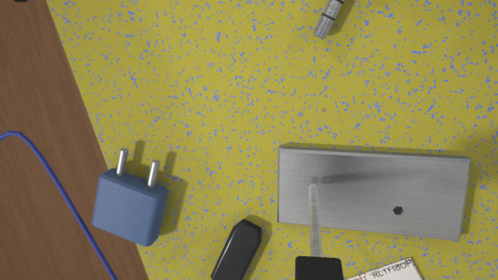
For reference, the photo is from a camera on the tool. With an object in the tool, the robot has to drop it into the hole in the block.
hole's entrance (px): (398, 210)

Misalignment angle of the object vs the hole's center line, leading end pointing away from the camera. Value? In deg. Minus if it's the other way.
-14

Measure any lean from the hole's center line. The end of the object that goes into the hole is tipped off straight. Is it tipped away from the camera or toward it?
toward
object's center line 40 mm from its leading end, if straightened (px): (305, 227)
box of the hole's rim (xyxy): [393, 206, 403, 215]
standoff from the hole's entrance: 5.0 mm

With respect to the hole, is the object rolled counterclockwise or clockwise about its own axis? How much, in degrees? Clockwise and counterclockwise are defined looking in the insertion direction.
Hard to tell from this view: somewhere between 18° clockwise and 10° counterclockwise. A closer look or another angle would help.
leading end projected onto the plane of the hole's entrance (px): (313, 183)
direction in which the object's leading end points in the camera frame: [0.12, -0.45, 0.88]

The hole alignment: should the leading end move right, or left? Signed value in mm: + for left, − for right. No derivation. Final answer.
-37.2

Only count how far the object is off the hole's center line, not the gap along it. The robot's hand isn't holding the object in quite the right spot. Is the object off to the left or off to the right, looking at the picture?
It's off to the left.
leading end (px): (312, 186)
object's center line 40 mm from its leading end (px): (316, 248)

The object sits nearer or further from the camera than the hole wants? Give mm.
Nearer, 16.8 mm.

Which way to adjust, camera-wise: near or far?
Far.
